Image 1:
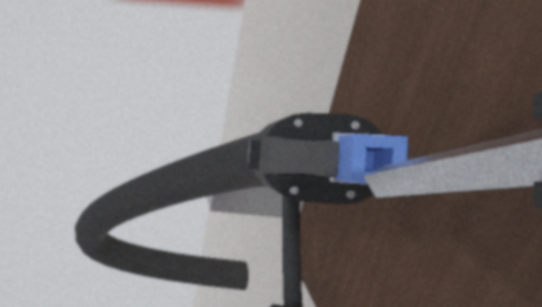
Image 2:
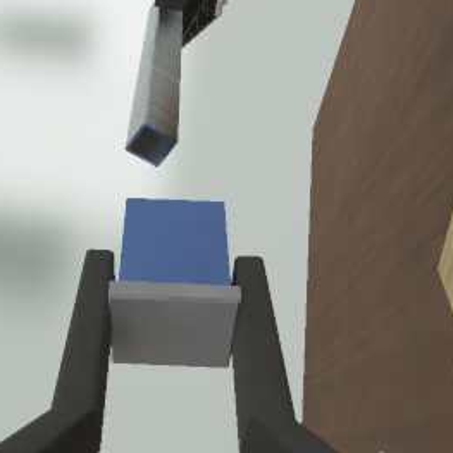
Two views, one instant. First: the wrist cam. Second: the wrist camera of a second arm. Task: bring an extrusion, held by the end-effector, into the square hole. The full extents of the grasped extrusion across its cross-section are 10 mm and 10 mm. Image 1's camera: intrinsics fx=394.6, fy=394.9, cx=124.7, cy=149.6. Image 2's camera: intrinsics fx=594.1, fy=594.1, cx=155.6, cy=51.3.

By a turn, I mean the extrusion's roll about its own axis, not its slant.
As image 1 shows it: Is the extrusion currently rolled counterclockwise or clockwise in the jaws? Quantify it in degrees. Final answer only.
26.7° counterclockwise
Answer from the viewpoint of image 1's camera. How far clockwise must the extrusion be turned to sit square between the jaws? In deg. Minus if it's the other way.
26.7
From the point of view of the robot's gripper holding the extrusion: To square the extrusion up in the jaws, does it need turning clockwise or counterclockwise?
clockwise
